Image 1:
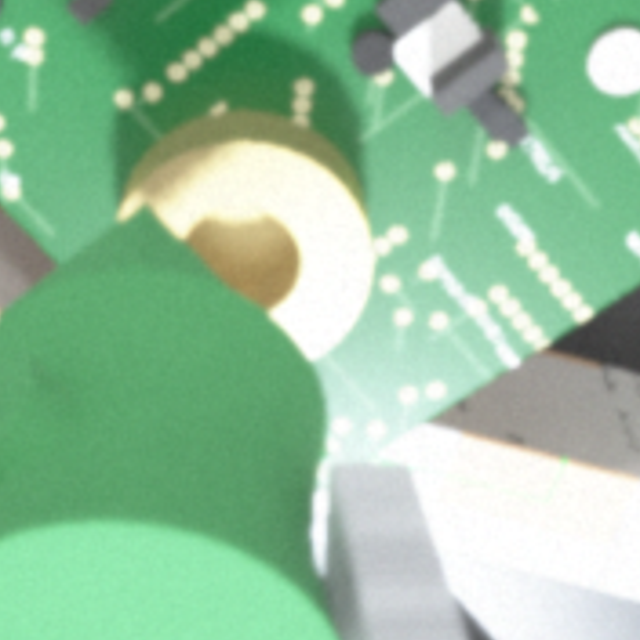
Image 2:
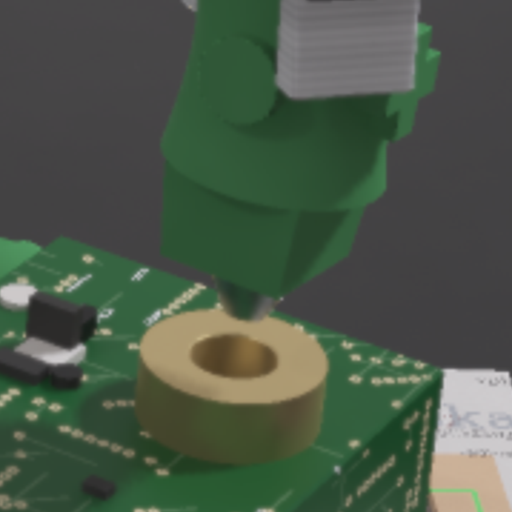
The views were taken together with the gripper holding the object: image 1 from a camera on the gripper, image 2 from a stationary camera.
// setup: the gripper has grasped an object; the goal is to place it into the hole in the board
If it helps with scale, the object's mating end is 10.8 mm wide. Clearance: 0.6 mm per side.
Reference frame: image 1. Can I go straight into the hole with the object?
No. Tilt the object's back end 3° to the left and 5° toward the viewer, pivoting on its leading end. Move the object 8 mm to the right and 2 mm away from the viewer. Then push it straight in.
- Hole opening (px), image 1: (239, 264)
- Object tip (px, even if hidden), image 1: (154, 287)
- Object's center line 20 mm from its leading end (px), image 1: (143, 416)
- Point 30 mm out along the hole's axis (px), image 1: (226, 418)
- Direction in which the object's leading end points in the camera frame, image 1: [0.07, -0.53, 0.84]
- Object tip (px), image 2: (244, 311)
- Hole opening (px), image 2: (234, 355)
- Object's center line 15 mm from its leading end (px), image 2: (264, 207)
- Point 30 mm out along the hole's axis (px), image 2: (255, 156)
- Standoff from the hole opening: 11 mm
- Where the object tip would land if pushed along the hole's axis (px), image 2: (236, 384)
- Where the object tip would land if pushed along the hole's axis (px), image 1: (163, 239)

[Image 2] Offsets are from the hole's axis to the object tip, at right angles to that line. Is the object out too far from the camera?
No

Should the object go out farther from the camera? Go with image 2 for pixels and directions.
Yes
